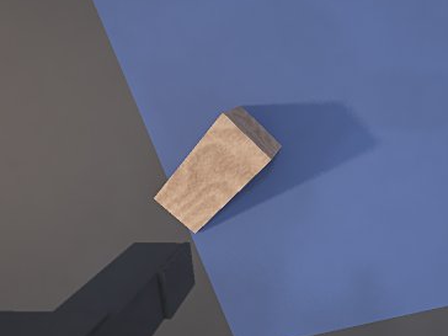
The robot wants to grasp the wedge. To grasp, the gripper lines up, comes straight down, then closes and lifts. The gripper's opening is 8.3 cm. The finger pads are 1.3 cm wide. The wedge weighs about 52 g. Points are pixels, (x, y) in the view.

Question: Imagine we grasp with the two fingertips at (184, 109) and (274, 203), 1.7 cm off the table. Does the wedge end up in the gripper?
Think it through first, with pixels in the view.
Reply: Way in: clear.
The fingers overlap it by 2.0 cm from their tips.
Width at the pads: 3.7 cm
Once gripped, the pads press on it head-on.
Weight: about 52 g
Center of mass: (224, 163), 0.7 cm horizontally from the middle of where it's gripped
The pads can hold that.
Answer: Yes.
